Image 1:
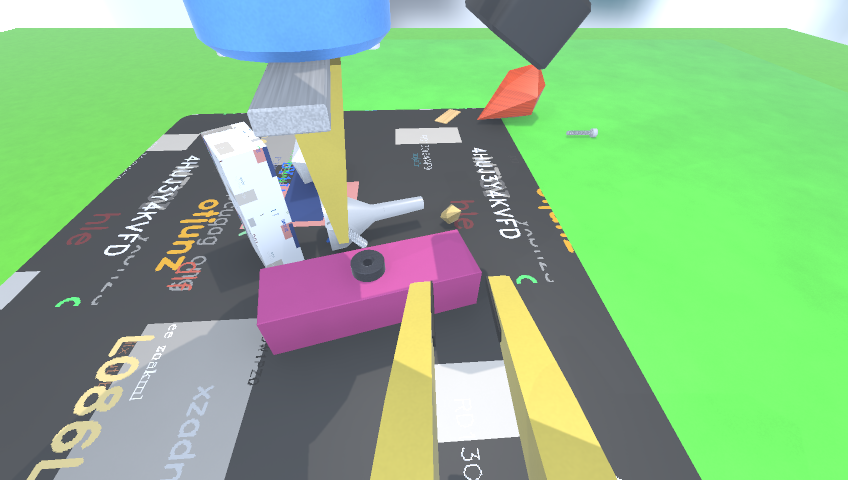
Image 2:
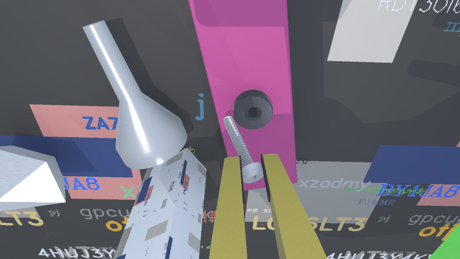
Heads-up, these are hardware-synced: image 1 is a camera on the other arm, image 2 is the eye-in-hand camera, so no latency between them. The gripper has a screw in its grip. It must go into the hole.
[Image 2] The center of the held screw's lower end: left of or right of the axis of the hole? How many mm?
13 mm left
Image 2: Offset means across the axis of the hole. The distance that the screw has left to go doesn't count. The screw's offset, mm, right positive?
-13 mm
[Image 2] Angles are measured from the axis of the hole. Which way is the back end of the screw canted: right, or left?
It's canted right.
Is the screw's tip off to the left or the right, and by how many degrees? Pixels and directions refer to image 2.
The left, 17°
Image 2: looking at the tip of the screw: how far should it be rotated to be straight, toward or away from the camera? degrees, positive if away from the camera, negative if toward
+26°
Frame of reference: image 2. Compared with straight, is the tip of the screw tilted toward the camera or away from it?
The tip is tilted 26° toward the camera.
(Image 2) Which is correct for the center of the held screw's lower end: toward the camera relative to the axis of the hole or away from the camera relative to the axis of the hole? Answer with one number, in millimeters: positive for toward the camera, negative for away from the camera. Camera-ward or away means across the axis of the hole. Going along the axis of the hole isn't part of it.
0
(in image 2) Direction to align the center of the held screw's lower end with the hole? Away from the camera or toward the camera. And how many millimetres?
0 mm
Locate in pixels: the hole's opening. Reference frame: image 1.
(367, 261)
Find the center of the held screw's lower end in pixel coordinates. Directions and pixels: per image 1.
(364, 244)
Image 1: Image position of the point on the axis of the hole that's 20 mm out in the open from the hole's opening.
(363, 234)
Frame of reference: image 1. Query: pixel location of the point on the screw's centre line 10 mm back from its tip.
(355, 237)
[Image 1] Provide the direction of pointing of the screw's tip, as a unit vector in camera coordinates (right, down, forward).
[0.34, 0.37, 0.86]
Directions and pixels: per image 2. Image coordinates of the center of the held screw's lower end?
(227, 118)
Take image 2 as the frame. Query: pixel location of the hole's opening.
(253, 113)
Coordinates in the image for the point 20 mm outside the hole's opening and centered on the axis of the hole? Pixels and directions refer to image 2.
(258, 138)
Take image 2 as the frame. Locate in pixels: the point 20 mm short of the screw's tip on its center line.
(243, 153)
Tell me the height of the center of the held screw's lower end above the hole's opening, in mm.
1
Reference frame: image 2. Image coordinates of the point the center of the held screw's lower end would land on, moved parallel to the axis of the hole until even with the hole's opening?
(227, 117)
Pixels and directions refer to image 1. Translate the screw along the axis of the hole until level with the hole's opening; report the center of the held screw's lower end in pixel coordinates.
(364, 245)
